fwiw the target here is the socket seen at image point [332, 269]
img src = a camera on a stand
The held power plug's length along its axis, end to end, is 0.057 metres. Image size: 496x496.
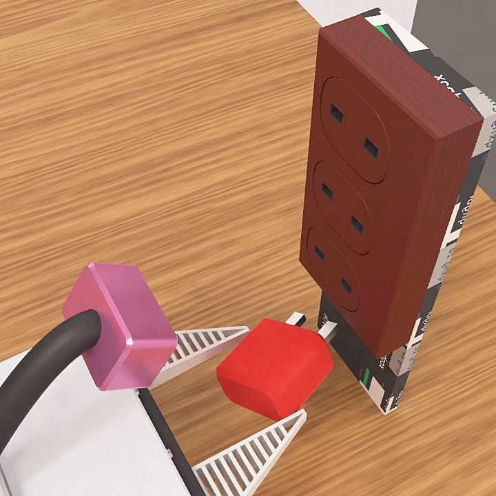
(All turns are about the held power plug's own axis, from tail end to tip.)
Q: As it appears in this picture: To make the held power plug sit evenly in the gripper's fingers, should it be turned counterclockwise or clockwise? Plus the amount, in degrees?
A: clockwise, 27°

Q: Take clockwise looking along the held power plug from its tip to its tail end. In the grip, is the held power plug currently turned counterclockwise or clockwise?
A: clockwise

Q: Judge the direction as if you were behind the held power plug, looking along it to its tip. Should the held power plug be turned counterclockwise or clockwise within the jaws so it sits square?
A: clockwise
